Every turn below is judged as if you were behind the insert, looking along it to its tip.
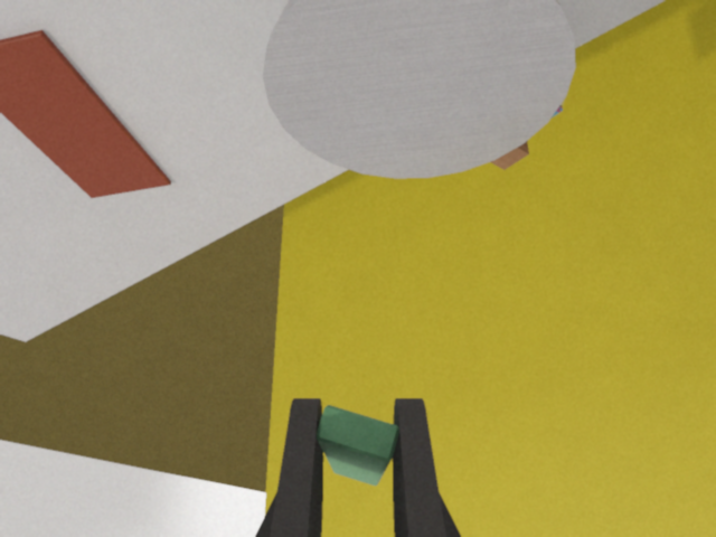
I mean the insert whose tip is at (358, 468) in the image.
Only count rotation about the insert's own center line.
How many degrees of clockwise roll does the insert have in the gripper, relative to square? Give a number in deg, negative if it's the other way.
+17
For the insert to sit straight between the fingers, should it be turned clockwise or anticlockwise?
Anticlockwise
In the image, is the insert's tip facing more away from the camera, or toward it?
Away
